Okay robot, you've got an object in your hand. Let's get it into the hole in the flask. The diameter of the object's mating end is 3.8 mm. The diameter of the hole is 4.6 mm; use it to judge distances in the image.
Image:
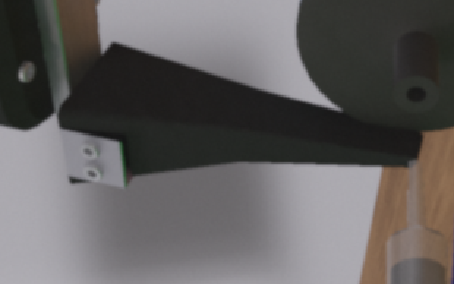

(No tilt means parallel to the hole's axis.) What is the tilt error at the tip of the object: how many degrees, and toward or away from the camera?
9° toward the camera
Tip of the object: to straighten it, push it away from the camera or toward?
Away
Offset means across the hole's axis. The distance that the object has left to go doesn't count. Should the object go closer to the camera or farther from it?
Closer
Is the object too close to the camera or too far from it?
Too far
